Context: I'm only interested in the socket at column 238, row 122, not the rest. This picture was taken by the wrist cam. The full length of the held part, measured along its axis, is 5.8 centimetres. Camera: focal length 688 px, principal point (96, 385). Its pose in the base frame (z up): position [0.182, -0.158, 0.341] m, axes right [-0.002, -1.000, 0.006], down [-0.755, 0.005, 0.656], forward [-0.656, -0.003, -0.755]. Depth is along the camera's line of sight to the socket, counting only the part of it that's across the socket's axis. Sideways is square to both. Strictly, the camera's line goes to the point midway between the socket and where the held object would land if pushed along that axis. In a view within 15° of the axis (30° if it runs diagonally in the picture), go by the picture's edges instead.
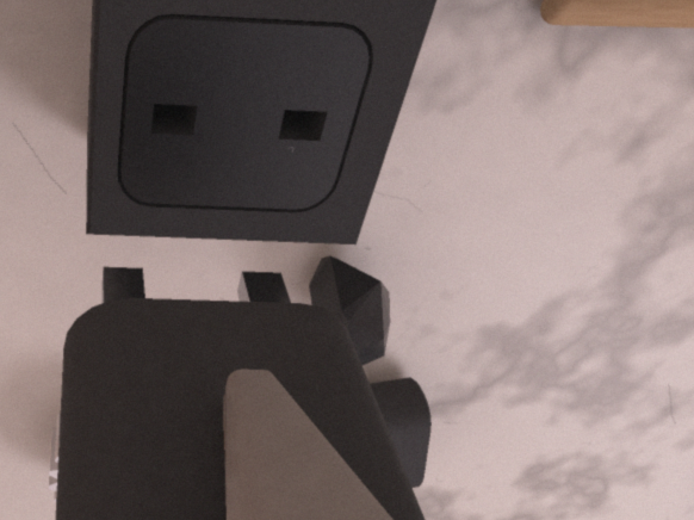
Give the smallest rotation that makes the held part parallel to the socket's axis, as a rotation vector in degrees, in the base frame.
[0, 3, 0]

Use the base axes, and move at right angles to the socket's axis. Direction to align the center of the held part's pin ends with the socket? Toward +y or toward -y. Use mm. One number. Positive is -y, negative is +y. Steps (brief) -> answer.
Move to the right ≈ 14.6 mm, along [0.37, -0.93, 0.00]
Move away from the viewer ≈ -12.1 mm, along [-0.93, -0.37, 0.00]
y: 14.6 × -0.93 + -12.1 × -0.37 = -9.1 mm
Answer: 9.1

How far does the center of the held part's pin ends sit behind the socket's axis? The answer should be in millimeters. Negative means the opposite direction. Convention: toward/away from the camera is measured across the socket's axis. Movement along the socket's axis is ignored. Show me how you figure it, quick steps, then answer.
Tip at (190, 278), socket at (238, 122)
Gap along the axis ≈ 22.4 mm
Pushed straight in, it lands at (177, 213)
Its miss has a component of 63.7 px away from the viewer
Scale that way ≈ 5.26 px/mm
Offset = 63.7 / 5.26 = 12.1 mm
Answer: 12.1

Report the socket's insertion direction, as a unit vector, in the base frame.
[0.00, 0.00, -1.00]

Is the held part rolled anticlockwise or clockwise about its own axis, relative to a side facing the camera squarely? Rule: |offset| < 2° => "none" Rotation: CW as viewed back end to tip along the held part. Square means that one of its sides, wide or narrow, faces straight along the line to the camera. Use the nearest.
clockwise

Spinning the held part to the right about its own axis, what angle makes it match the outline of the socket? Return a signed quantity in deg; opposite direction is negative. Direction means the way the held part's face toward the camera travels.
0

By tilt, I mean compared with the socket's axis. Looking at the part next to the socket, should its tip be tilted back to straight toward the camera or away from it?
Its tip should be tilted back away from the camera.

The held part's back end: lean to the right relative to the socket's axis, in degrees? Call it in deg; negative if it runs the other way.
-1

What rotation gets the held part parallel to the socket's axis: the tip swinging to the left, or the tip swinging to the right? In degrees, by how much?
1° left
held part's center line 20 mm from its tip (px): (204, 362)
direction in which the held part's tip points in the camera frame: [0.00, -0.70, 0.71]
